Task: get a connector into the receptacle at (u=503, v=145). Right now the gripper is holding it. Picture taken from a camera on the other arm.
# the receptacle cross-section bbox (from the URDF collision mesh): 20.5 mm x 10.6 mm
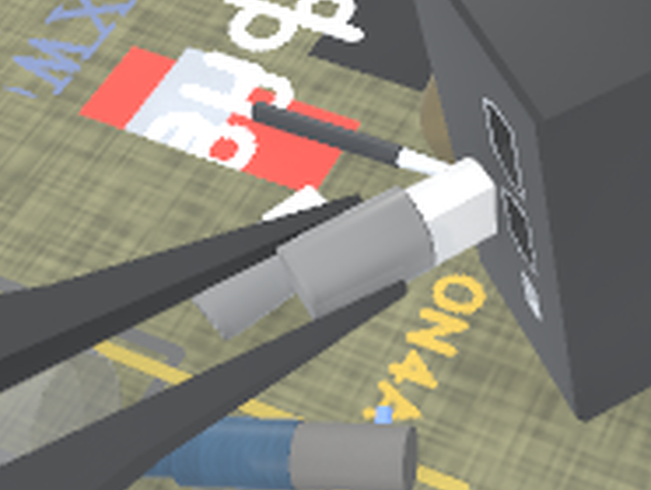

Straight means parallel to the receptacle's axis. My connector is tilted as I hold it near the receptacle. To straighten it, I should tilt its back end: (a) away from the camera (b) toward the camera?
a
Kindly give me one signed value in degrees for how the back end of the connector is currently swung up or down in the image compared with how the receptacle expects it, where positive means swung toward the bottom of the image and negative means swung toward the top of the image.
+2°
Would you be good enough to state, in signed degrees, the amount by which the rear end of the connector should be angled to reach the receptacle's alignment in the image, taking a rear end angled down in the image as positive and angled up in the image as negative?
-2°
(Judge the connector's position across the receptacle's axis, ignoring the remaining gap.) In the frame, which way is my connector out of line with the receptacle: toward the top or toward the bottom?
bottom
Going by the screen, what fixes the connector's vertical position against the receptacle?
Bring it higher
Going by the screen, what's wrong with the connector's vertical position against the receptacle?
It's low
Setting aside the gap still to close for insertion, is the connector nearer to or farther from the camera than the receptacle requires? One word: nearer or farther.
farther
